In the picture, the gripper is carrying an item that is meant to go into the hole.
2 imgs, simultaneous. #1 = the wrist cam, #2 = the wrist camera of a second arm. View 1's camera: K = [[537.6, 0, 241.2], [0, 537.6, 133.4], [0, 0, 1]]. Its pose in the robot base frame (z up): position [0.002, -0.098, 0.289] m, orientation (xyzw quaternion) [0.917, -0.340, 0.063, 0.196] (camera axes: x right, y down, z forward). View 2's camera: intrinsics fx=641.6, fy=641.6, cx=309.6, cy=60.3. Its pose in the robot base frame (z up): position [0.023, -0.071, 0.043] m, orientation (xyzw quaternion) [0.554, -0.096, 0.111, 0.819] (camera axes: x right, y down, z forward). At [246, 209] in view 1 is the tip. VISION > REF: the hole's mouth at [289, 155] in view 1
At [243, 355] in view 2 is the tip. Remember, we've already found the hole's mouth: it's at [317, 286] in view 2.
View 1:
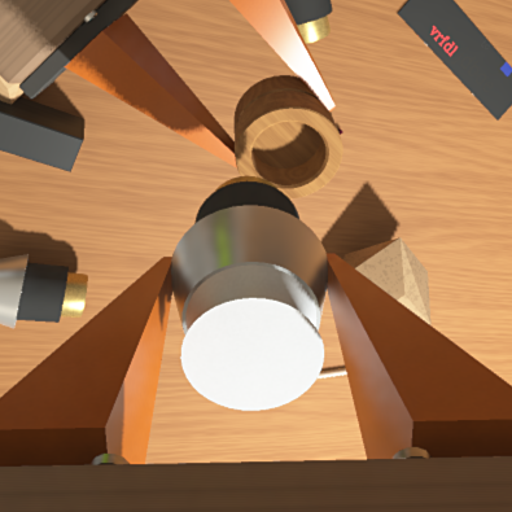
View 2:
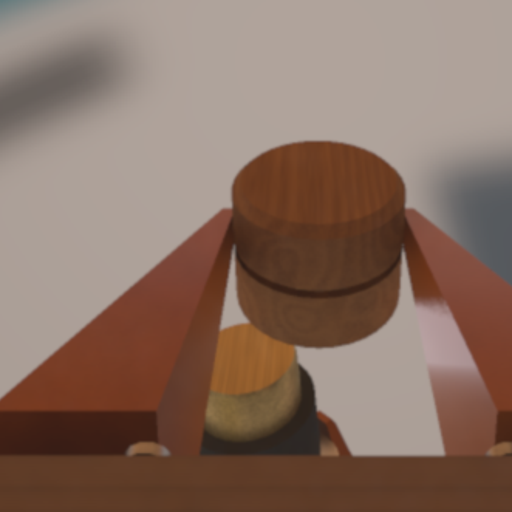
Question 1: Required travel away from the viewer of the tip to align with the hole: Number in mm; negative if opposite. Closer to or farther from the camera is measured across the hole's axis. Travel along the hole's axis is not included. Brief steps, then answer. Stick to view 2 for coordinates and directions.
View 2: tip at [243, 355], hole at [317, 286]
View 1: tip at [246, 209], hole at [289, 155]
Let g be the gap along the axis, d the offset away from view 2's camera, and s the offset to the right in view 2
s ≈ -16.4 mm
In view 2 it looks 14.4 mm out along the axis: 0.76 g - 0.65 d - 0.05 s = 14.4
In view 1 it looks 13.4 mm out along the axis: 0.53 g + 0.76 d - 0.37 s = 13.4
Solving: g = 16.4 mm, d = -1.8 mm
=> 1.8
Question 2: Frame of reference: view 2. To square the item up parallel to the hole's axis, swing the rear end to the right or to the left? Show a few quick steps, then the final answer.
Tip at [243, 355]
20 mm back along its center line: [252, 430]
If it were straight, that would be at [246, 422]
The difference has a component of 6.4 px to the right
At about 4.39 px/mm, that's 6.4 / 4.39 = 1.5 mm
Its rear end leans asin(1.5 / 20) = 4° that way, so its tip points to the left
=> left
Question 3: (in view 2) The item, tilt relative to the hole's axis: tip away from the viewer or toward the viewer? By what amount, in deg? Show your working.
Tip at [243, 355]
20 mm back along its center line: [252, 430]
If it were straight, that would be at [246, 422]
The difference has a component of 9.3 px toward the viewer
At about 3.9 px/mm, that's 9.3 / 3.9 = 2.4 mm
Its rear end leans asin(2.4 / 20) = 7° that way, so its tip points away from the viewer
=> away, 7°
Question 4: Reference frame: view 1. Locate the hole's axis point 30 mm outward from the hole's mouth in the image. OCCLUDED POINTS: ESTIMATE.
[300, 213]
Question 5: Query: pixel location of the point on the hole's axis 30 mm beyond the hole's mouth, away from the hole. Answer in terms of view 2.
[317, 391]
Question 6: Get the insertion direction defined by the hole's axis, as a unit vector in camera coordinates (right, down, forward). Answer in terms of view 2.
[0.00, -0.93, -0.36]
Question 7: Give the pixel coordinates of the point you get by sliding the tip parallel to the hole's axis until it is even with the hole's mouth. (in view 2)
[240, 295]
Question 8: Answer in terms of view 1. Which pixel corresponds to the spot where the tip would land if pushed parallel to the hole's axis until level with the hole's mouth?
[245, 178]
